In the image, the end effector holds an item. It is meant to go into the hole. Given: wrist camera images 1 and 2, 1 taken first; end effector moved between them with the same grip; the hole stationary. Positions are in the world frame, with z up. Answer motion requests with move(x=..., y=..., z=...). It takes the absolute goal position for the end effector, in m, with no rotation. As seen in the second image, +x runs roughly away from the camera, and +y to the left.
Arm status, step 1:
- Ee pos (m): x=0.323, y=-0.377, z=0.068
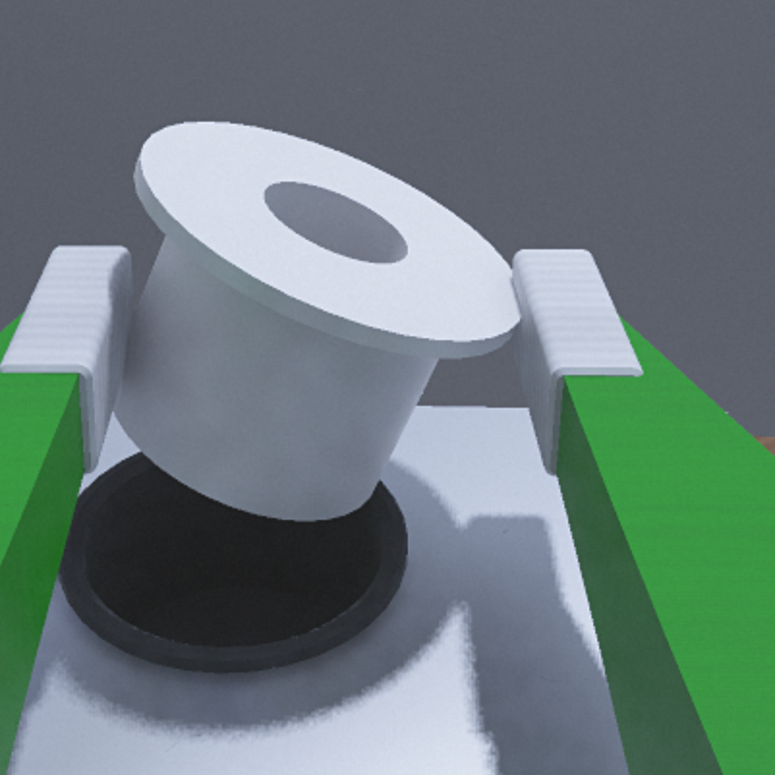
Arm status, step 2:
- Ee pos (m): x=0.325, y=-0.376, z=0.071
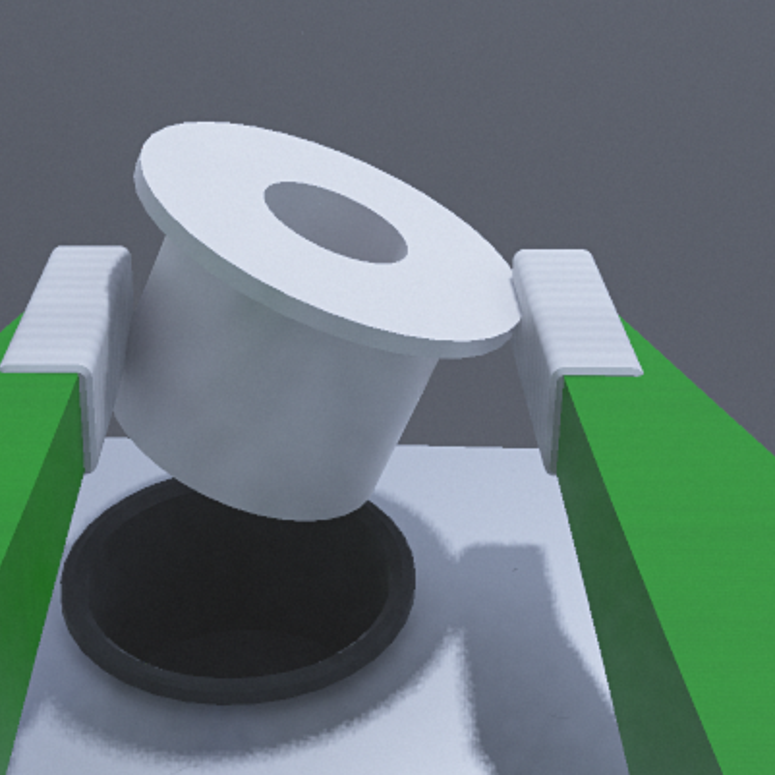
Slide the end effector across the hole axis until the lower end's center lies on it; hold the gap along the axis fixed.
move(x=0.314, y=-0.375, z=0.071)
